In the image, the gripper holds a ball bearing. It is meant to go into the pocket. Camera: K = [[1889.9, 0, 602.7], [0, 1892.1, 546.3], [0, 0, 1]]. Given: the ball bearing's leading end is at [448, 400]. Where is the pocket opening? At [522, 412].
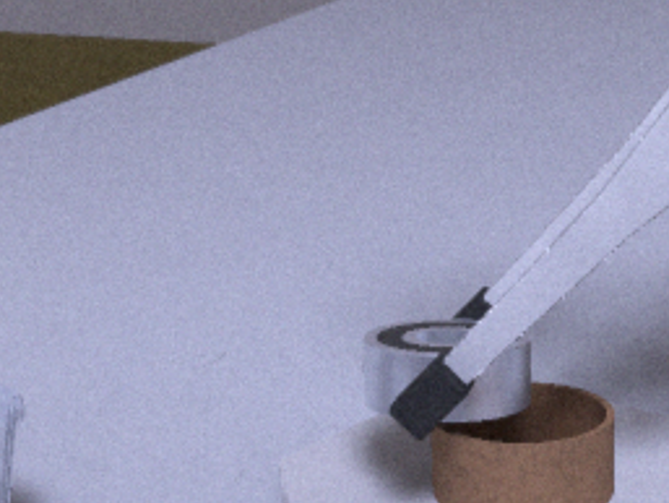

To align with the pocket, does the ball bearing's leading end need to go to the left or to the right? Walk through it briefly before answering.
Lower end at [448, 400], pocket at [522, 412]
Gap along the axis ≈ 2.1 mm
Pushed straight in, it lands at [448, 410]
Its miss has a component of 74.4 px to the left
Scale that way ≈ 4.92 px/mm
Offset = 74.4 / 4.92 = 15.1 mm
Answer: Right

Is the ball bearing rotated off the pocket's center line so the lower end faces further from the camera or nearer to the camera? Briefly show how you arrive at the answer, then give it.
If it were straight, the ball bearing would be seen about 70° from end-on
It's seen about 76° from end-on
Its top leans 76 - 70 = 6° further from the camera, so its lower end points nearer to the camera
Answer: Nearer

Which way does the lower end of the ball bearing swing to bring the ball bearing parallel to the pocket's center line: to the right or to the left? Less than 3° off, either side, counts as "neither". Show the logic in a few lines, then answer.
Lower end at [448, 400]
10 mm back along its center line: [447, 352]
If it were straight, that would be at [446, 353]
The difference has a component of 0.6 px to the right
At about 4.98 px/mm, that's 0.6 / 4.98 = 0.1 mm
Its top leans asin(0.1 / 10) = 1° that way, so its lower end points to the left
Answer: neither

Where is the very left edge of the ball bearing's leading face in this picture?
[364, 400]

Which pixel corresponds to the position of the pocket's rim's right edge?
[606, 411]

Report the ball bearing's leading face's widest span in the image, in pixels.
166 px

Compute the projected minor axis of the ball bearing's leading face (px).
42 px

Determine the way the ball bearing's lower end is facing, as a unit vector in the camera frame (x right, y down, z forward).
[-0.01, 0.95, 0.32]

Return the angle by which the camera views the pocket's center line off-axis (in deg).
70°
